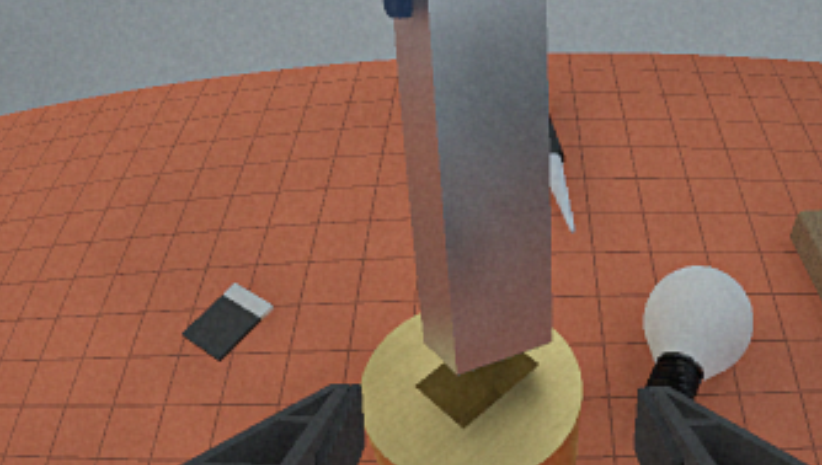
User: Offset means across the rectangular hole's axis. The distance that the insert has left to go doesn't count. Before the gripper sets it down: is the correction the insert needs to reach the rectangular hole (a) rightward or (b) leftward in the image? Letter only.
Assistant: b
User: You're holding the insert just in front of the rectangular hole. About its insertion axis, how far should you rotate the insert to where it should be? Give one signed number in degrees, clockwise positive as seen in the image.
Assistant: -13.5°
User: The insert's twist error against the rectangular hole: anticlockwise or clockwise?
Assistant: The twist error is clockwise.
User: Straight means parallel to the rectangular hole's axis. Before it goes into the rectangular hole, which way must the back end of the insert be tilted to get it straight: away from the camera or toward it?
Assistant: The back end must be tilted 21.8° toward the camera.
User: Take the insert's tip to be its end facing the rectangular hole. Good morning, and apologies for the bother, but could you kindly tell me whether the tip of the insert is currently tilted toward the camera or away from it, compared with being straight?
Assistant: Toward
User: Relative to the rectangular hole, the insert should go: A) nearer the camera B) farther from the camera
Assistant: A
